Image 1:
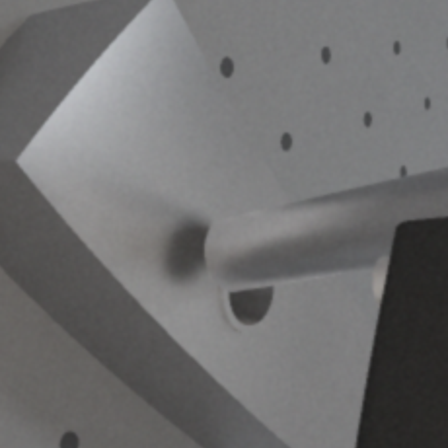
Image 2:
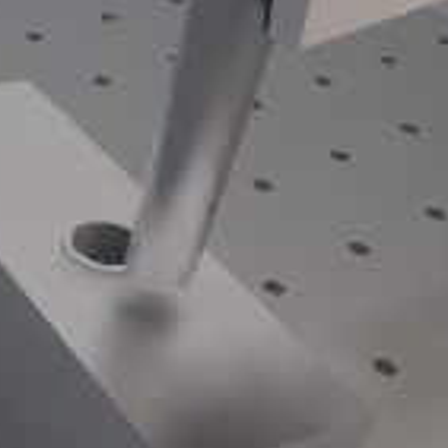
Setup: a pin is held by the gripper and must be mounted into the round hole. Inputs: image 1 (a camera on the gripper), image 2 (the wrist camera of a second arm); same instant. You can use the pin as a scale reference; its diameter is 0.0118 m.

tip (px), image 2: [160, 265]
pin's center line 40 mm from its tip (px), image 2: [217, 72]
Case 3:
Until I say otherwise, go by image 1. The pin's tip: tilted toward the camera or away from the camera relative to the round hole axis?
away
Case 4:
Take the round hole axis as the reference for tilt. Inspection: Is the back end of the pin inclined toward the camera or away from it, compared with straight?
The back end is inclined 3° toward the camera.
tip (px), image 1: [229, 255]
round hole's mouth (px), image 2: [107, 243]
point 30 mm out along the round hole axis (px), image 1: [398, 307]
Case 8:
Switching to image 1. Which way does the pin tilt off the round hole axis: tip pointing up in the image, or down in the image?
down
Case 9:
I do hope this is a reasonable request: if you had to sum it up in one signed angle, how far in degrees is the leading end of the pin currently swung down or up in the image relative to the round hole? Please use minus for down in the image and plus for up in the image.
-12°
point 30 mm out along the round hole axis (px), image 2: [146, 87]
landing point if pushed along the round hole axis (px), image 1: [213, 253]
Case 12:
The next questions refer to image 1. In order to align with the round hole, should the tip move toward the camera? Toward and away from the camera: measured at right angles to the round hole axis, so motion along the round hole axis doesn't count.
no
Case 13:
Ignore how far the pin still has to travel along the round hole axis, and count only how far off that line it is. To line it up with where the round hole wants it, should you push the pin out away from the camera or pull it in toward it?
Push out
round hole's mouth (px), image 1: [252, 289]
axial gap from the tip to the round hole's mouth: 3.7 mm
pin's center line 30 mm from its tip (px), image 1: [382, 224]
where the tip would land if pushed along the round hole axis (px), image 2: [154, 282]
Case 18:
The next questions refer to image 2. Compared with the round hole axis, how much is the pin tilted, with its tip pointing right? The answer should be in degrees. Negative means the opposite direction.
0
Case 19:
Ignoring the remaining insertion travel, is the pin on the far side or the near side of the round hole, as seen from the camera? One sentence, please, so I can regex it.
It is on the near side.
